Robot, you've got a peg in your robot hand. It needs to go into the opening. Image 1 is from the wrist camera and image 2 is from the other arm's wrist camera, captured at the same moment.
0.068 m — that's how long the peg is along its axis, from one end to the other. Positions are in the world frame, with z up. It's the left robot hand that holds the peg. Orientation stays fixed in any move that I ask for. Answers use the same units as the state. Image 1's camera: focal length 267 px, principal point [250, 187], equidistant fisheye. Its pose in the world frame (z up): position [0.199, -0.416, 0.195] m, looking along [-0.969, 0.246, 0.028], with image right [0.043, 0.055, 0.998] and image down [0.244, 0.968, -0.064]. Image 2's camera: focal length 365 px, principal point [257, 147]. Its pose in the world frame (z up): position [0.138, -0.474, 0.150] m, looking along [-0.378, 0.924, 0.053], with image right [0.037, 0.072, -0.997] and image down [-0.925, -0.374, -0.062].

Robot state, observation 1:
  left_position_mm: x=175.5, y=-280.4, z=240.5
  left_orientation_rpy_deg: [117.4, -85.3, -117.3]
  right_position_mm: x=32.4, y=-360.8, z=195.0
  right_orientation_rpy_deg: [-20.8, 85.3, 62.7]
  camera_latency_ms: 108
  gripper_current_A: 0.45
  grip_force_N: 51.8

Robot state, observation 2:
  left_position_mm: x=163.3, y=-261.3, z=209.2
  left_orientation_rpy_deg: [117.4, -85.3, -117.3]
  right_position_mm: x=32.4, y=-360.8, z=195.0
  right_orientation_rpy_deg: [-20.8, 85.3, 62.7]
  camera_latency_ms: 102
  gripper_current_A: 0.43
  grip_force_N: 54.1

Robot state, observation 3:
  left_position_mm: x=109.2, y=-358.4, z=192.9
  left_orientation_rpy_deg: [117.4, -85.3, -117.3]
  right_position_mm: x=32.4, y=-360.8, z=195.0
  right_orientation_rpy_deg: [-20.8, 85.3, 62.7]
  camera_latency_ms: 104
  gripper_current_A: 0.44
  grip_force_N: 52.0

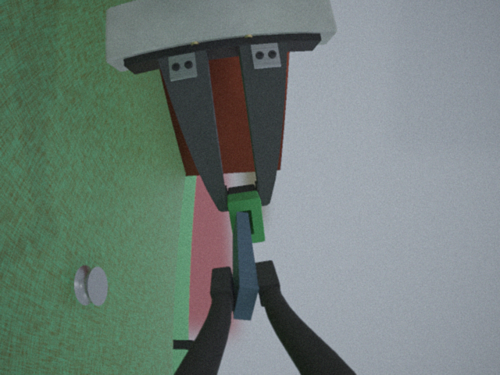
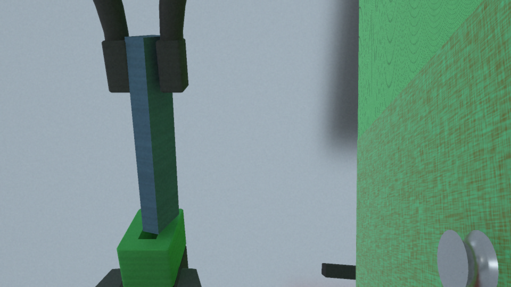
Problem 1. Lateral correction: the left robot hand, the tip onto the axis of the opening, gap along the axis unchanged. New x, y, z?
x=109.0, y=-357.8, z=197.0
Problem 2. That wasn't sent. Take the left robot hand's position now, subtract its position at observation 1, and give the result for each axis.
x=-66.3, y=-78.0, z=-47.6
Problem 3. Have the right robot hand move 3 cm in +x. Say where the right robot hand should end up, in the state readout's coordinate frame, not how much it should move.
x=62.4, y=-360.8, z=195.0
